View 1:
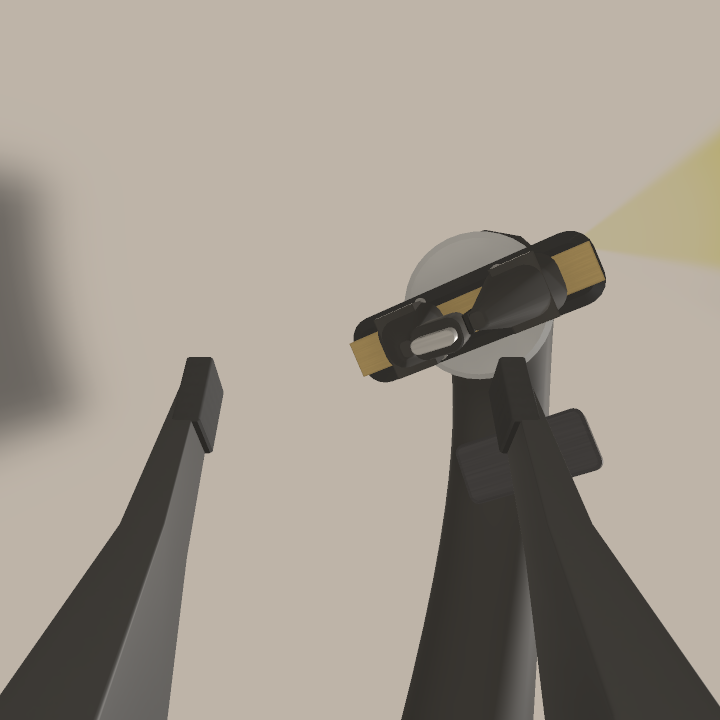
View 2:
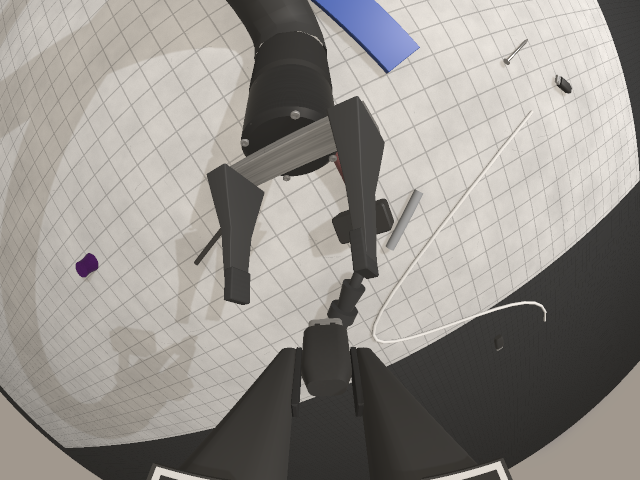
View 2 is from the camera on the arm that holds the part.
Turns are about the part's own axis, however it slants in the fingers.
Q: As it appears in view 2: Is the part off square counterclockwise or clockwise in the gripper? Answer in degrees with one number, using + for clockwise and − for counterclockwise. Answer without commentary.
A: -5
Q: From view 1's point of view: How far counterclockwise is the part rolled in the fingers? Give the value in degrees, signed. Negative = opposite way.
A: -5
